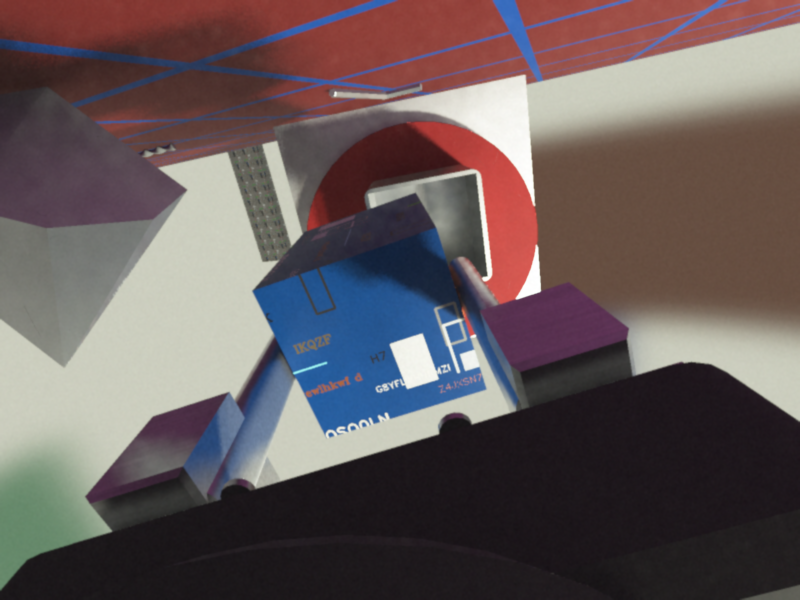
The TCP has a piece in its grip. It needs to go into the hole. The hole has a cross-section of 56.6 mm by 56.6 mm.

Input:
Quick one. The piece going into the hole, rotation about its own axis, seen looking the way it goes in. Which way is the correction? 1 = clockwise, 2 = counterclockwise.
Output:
1

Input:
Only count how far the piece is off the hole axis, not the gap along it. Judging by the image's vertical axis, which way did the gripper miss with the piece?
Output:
Down

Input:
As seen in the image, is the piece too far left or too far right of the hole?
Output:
Too far left

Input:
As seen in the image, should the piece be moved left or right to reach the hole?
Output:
Right

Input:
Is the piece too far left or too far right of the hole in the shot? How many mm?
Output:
Left, 26 mm
